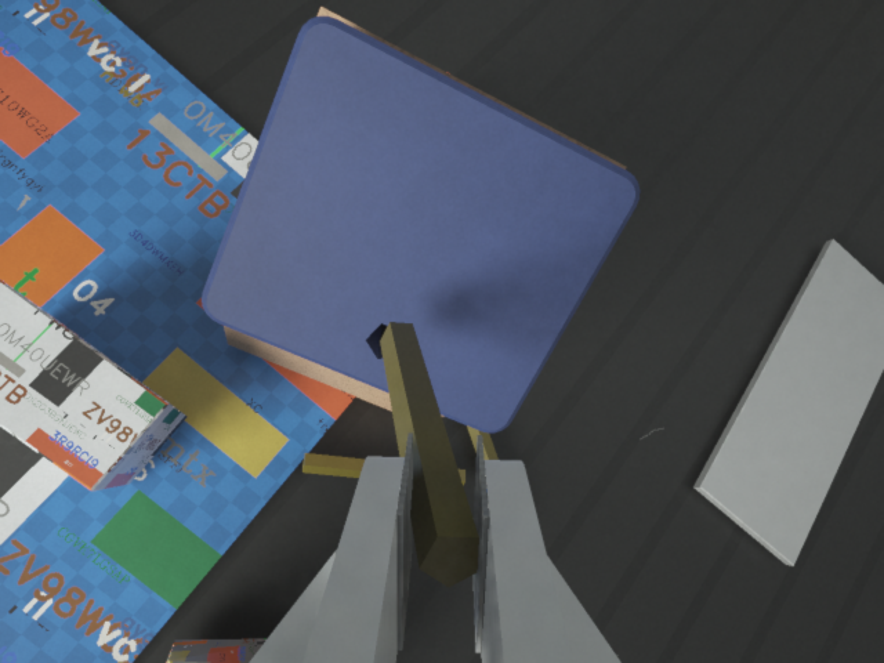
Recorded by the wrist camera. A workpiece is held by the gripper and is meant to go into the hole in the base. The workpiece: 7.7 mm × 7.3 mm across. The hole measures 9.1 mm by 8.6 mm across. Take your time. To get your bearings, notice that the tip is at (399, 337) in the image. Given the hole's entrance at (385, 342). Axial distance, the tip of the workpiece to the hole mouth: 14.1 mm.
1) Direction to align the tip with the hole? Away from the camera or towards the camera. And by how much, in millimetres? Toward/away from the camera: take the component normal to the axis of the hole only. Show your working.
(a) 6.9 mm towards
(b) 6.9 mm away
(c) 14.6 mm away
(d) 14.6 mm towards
Tip at (399, 337), hole at (385, 342)
Gap along the axis ≈ 14.1 mm
Pushed straight in, it lands at (400, 315)
Its miss has a component of 28.2 px towards the camera
Scale that way ≈ 4.1 px/mm
Offset = 28.2 / 4.1 = 6.9 mm
So: b
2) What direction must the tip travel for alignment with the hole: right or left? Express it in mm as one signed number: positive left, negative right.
2.8
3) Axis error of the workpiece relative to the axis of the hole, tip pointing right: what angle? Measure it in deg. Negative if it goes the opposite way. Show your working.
Tip at (399, 337)
50 mm back along its center line: (435, 483)
If it were straight, that would be at (391, 472)
The difference has a component of 44.9 px right
At about 7.48 px/mm, that's 44.9 / 7.48 = 6.0 mm
Its tail end leans asin(6.0 / 50) = 7° that way, so its tip points left
So: -7
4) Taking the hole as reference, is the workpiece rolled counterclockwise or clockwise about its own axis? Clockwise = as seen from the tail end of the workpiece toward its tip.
Counterclockwise
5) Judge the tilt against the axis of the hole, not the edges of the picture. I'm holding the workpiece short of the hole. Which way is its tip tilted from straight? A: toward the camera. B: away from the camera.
A
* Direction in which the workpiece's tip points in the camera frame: [-0.16, -0.38, 0.91]
